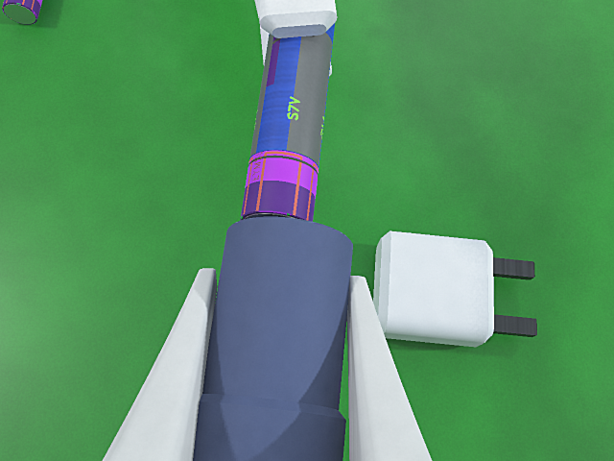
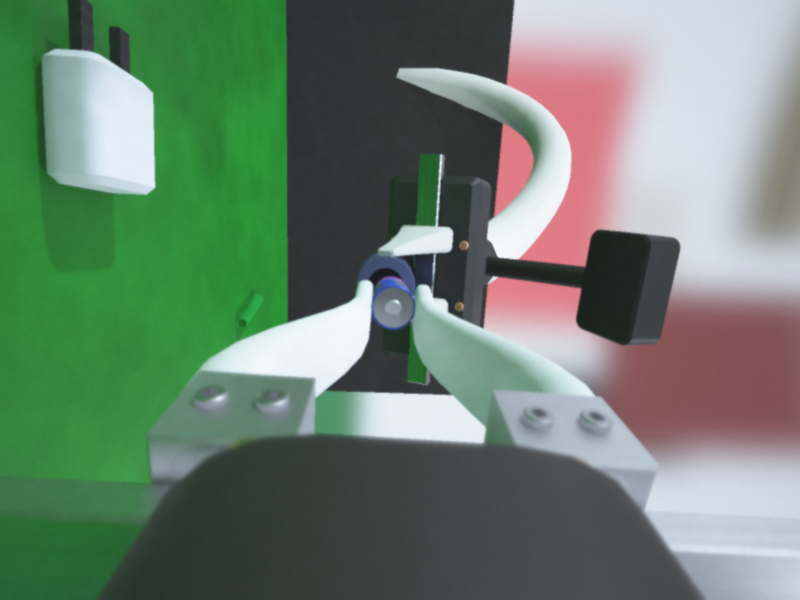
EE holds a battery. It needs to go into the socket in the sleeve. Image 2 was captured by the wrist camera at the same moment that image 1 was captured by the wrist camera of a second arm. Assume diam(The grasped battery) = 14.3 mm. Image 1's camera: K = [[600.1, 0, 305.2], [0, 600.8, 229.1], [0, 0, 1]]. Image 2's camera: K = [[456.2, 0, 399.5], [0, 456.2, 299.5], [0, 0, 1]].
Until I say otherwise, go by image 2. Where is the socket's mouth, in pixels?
(385, 285)
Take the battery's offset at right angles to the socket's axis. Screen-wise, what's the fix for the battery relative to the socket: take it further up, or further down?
Take it further up on the screen.
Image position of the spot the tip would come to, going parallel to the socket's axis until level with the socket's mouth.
(390, 292)
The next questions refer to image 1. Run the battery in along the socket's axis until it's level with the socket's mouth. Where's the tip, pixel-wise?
(274, 233)
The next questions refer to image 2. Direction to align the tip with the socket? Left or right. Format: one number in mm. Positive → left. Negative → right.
2.0
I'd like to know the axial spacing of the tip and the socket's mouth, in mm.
1.6 mm
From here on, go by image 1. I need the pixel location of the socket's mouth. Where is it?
(290, 239)
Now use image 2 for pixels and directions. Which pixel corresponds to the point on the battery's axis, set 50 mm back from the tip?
(393, 307)
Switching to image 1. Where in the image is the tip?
(275, 226)
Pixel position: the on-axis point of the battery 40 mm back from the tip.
(298, 55)
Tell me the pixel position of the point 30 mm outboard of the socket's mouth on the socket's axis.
(306, 108)
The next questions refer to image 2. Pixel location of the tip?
(390, 293)
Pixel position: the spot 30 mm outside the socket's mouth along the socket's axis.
(386, 291)
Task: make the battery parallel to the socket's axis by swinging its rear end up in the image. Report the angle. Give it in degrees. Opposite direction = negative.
0
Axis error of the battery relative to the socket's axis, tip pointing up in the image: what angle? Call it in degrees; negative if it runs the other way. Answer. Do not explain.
0
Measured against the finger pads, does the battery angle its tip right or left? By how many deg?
0°
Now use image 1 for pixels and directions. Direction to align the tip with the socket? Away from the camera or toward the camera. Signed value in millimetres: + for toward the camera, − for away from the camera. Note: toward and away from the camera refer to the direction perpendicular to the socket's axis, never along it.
-2.1
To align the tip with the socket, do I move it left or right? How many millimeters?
right, 3.1 mm
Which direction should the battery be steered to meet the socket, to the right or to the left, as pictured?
It should be steered to the right.
